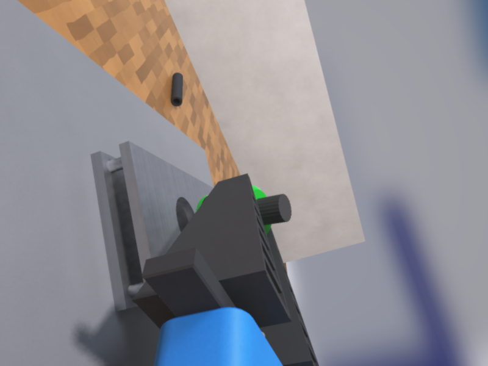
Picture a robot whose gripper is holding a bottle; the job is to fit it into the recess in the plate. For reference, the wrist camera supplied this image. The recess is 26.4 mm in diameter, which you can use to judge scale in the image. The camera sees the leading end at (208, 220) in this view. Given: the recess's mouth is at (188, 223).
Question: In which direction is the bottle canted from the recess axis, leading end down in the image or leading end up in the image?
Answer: Up
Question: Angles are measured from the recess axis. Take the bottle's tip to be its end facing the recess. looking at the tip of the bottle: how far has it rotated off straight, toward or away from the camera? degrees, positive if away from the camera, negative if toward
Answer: +20°
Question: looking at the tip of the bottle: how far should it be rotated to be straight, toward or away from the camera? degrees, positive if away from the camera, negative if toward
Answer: -20°
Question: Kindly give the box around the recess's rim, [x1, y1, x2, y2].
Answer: [176, 196, 199, 249]
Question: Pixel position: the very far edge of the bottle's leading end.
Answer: (220, 217)
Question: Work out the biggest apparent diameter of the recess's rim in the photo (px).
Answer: 54 px
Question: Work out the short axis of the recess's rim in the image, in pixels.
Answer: 19 px
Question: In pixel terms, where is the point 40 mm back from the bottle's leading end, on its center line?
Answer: (282, 208)
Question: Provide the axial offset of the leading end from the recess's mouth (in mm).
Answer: 9.9 mm
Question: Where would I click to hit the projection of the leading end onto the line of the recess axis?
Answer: (207, 217)
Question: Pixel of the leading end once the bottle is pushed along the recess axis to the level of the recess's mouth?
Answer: (189, 226)
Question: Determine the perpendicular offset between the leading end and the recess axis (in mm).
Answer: 1.9 mm
